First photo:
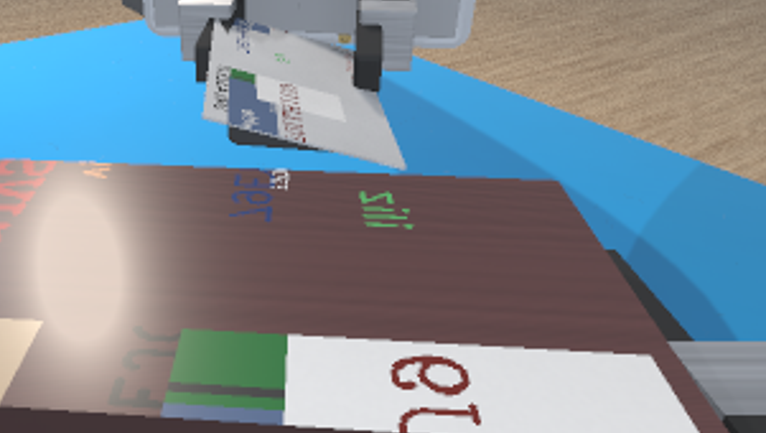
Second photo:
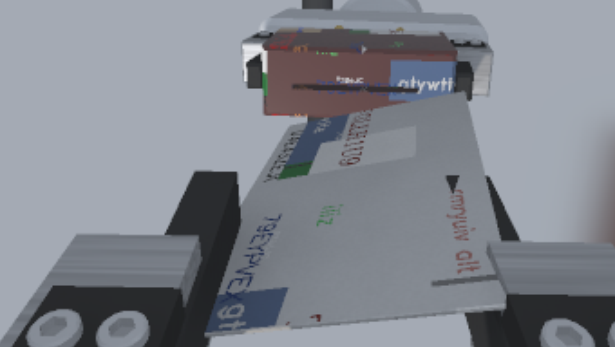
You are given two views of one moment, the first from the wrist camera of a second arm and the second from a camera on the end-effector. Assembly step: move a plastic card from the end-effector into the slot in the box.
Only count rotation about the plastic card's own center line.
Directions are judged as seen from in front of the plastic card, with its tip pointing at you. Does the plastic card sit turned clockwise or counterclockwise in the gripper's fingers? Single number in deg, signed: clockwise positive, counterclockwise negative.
16

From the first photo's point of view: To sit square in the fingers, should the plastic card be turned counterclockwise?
Yes

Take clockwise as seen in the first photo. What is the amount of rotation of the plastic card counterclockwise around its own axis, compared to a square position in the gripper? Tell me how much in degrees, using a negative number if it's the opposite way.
-16

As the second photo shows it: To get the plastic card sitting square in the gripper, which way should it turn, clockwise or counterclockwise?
Clockwise
